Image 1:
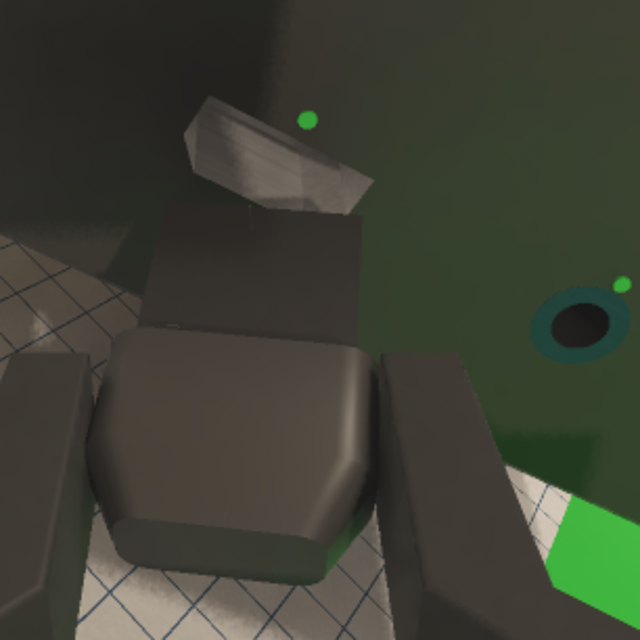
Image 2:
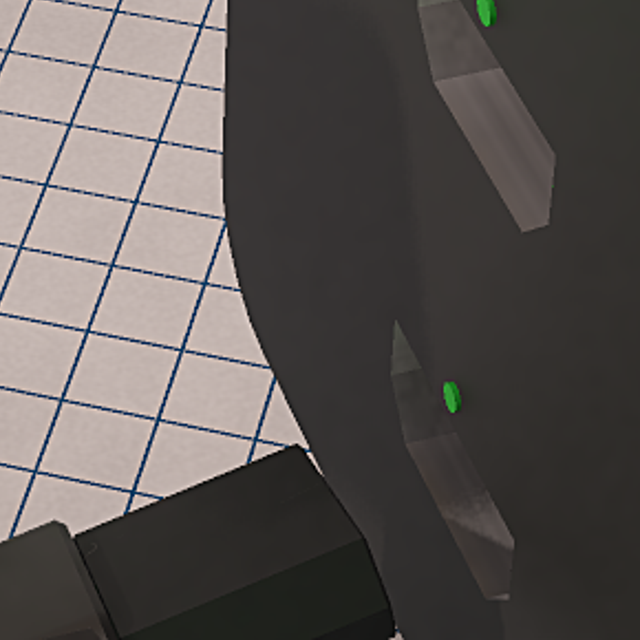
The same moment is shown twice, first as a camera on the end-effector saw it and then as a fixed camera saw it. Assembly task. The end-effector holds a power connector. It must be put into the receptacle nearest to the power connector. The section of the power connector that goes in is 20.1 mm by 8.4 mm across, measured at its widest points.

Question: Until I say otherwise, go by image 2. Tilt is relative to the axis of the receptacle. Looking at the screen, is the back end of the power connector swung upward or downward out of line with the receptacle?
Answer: downward
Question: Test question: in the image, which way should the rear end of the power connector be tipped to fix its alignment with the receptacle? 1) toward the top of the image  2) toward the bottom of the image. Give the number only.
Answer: 1
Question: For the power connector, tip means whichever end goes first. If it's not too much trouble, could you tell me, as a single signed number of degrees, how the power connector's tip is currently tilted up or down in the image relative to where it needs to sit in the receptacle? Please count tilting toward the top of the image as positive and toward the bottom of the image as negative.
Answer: +9°
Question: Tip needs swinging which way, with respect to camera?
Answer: Away from the camera.
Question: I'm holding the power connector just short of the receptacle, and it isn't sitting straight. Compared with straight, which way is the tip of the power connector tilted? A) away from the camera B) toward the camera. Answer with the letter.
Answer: B
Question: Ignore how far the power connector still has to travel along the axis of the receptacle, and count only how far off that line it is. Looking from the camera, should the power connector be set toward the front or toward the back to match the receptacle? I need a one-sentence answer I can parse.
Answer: It should be set toward the front.
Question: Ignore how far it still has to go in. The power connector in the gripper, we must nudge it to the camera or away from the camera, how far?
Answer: To the camera, 2.0 mm.
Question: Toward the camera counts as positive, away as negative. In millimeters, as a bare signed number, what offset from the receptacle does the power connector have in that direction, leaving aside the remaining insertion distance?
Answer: -2.0
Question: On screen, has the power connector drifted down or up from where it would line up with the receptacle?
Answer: Down
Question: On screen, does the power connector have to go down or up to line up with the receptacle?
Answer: Up
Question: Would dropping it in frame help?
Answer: No
